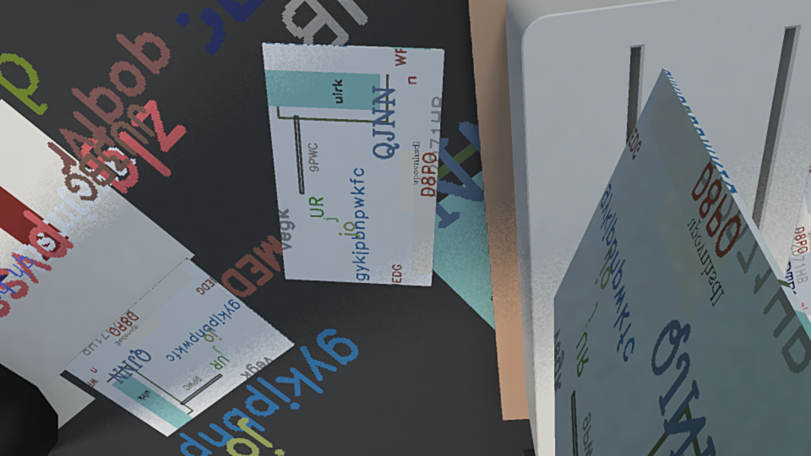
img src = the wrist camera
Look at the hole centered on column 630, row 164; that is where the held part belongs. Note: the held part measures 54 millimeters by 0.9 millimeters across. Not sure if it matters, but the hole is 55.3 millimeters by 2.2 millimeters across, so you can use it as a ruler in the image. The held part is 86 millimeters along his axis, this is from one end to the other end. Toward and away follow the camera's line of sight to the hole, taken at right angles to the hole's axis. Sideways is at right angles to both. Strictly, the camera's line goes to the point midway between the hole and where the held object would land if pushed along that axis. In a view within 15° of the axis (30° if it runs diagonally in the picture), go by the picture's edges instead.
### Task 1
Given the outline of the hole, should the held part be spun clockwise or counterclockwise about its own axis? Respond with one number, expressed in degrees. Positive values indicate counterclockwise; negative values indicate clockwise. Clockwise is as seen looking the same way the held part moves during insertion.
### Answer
21
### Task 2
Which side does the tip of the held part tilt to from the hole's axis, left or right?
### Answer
Right
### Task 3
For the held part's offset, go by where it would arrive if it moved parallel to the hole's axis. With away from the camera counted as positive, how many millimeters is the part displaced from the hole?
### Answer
-11.1 mm
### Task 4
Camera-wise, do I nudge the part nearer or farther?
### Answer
farther
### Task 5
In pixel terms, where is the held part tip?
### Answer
[603, 197]
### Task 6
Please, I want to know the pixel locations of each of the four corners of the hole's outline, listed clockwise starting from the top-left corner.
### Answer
[631, 49], [641, 48], [629, 259], [620, 259]
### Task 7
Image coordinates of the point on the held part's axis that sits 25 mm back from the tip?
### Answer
[614, 270]
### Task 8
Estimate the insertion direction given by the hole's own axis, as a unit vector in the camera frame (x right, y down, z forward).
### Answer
[0.05, -0.51, 0.86]
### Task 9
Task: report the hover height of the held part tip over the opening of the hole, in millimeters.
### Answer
26.1
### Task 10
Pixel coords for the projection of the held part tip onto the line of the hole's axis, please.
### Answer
[665, 218]
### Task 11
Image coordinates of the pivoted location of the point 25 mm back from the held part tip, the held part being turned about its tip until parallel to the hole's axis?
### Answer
[639, 269]
